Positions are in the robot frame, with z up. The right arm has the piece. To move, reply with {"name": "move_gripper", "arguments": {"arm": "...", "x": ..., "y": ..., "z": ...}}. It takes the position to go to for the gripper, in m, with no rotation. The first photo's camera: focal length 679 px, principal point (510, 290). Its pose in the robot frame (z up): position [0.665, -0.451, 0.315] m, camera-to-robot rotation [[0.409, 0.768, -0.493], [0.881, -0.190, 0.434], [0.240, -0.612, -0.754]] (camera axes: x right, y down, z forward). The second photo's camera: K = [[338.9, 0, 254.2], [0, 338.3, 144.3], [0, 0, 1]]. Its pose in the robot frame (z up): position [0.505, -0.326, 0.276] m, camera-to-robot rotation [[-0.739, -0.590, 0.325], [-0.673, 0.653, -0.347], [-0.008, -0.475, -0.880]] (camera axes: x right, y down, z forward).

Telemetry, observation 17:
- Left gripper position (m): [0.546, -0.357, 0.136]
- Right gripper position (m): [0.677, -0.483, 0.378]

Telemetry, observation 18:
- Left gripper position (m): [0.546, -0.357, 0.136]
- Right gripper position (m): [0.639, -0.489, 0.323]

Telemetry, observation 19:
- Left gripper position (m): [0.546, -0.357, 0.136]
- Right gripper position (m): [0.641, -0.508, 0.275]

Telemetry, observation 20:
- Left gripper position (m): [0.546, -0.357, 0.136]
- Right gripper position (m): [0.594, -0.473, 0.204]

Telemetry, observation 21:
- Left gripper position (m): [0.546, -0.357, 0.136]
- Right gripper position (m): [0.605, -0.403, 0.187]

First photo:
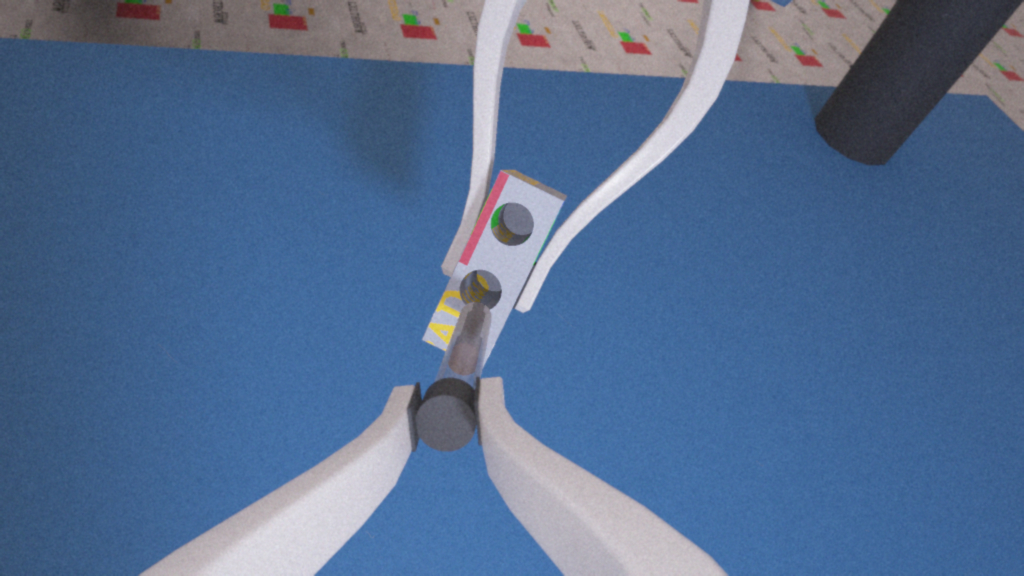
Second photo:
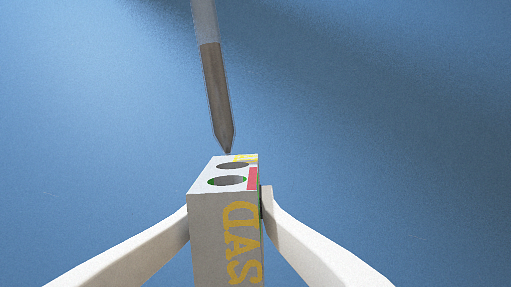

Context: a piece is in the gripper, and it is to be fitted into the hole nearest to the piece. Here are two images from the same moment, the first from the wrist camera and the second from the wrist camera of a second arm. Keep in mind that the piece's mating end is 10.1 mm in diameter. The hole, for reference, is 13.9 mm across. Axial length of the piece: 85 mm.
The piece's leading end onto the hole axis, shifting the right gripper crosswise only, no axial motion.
{"name": "move_gripper", "arguments": {"arm": "right", "x": 0.601, "y": -0.402, "z": 0.191}}
